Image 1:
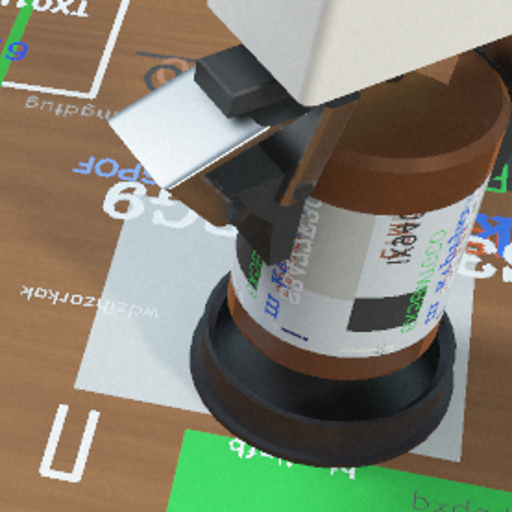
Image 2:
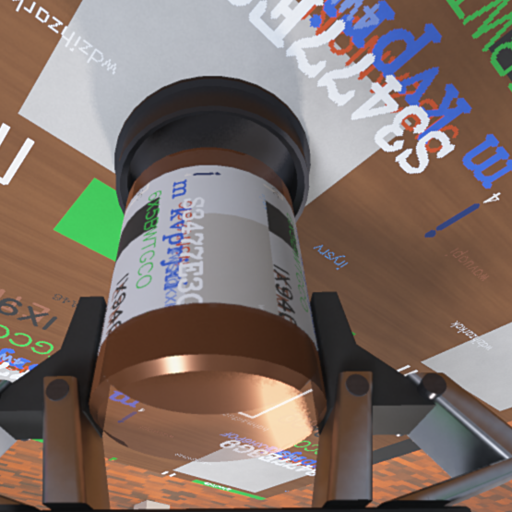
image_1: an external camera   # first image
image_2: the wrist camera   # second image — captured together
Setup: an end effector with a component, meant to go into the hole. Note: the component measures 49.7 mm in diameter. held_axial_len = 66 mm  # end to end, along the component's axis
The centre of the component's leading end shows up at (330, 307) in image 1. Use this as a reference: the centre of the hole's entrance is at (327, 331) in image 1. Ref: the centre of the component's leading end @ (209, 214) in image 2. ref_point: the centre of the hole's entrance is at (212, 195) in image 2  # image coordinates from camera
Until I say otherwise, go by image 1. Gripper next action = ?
It's lined up and straight, so guide it straight in.
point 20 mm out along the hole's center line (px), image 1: (342, 272)
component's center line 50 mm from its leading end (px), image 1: (372, 145)
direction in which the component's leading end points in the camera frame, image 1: [0.04, 0.64, 0.77]
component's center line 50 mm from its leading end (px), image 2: (208, 358)
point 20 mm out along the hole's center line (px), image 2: (212, 239)
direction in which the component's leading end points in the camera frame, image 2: [0.00, -0.76, 0.66]
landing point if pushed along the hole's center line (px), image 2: (209, 195)
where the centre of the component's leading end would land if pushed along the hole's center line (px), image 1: (324, 332)

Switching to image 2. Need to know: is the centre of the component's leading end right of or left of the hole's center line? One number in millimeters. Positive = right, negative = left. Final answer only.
-0.9

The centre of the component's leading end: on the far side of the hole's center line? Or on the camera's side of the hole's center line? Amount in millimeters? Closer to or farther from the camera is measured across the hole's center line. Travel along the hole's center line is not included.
0.0 mm
